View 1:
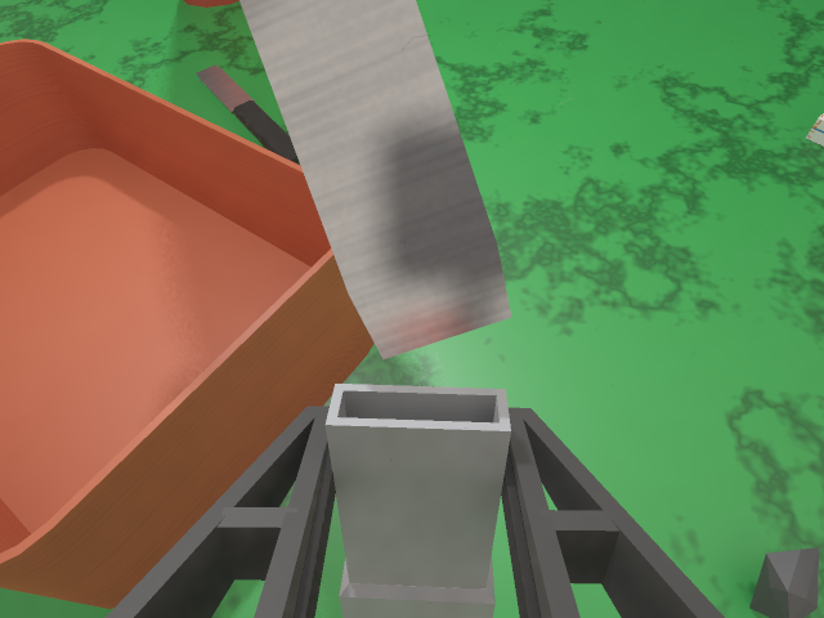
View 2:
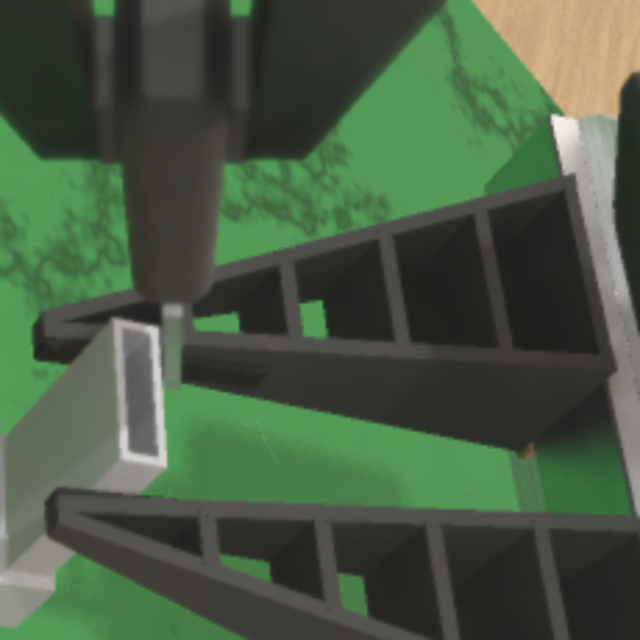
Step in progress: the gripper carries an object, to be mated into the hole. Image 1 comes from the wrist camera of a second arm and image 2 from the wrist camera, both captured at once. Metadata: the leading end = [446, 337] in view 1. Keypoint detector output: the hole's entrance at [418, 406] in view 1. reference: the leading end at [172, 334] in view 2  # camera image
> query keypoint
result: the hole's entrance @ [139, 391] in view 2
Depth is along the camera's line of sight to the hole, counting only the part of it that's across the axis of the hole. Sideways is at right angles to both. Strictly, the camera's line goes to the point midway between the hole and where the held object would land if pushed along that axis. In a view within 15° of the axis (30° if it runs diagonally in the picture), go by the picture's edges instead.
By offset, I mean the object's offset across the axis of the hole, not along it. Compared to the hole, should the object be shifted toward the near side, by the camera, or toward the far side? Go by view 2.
Toward the near side, 2 mm.
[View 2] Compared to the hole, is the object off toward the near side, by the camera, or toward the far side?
Toward the far side, 2 mm.
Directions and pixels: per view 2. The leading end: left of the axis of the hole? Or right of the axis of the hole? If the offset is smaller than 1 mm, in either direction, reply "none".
Left
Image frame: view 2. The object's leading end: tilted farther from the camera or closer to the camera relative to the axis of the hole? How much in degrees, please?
34.4 degrees farther
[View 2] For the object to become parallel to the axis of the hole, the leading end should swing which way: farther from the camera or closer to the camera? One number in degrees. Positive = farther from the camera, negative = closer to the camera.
-34.4
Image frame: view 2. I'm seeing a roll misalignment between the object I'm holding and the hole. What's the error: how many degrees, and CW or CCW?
1.7° CCW
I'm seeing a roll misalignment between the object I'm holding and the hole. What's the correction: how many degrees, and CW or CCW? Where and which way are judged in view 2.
1.7° CW
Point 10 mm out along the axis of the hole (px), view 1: [419, 342]
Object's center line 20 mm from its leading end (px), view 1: [384, 161]
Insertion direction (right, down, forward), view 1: [0.00, 0.81, 0.59]
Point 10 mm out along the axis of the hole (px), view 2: [174, 356]
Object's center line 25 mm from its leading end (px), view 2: [172, 298]
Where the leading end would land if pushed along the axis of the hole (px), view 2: [136, 371]
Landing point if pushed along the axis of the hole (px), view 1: [443, 404]
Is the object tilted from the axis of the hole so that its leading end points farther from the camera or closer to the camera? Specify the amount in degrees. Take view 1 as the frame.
28.9 degrees closer
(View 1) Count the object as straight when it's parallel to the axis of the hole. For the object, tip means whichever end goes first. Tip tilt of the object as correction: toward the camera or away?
As correction, the tip should be tilted 28.9° away from the camera.
